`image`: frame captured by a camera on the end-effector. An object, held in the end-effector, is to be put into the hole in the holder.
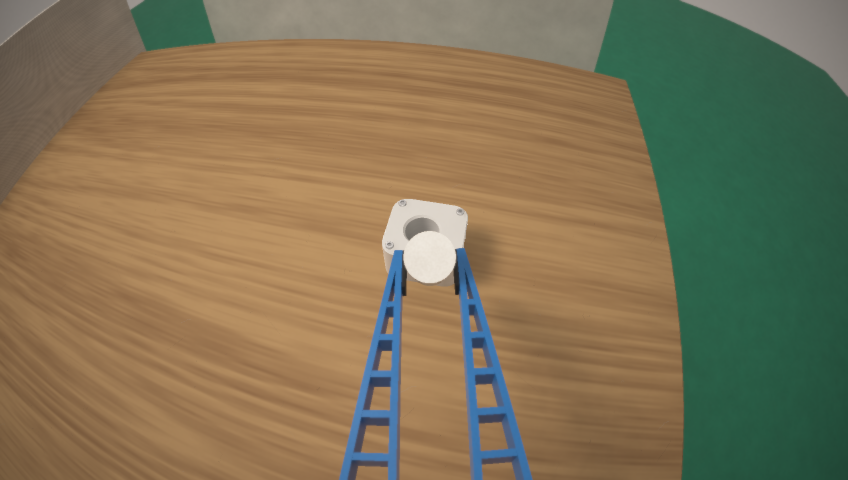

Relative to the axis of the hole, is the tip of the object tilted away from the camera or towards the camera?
Away

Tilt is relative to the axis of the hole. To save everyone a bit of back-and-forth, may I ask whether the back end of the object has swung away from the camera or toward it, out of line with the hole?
Toward

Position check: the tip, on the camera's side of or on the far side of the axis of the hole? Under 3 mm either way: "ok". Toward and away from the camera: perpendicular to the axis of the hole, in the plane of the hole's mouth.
Camera's side

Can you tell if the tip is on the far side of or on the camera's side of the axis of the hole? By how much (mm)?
41.3 mm to the camera's side

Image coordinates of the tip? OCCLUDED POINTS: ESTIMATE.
[430, 267]

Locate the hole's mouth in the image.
[422, 229]

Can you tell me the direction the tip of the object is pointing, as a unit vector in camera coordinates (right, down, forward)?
[0.02, 0.12, 0.99]

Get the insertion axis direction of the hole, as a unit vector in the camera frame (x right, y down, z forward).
[0.00, 0.57, 0.82]

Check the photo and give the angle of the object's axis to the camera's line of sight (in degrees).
4

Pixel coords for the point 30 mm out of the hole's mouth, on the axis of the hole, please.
[422, 195]

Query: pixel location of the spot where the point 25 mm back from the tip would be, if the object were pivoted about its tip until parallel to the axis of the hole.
[430, 236]
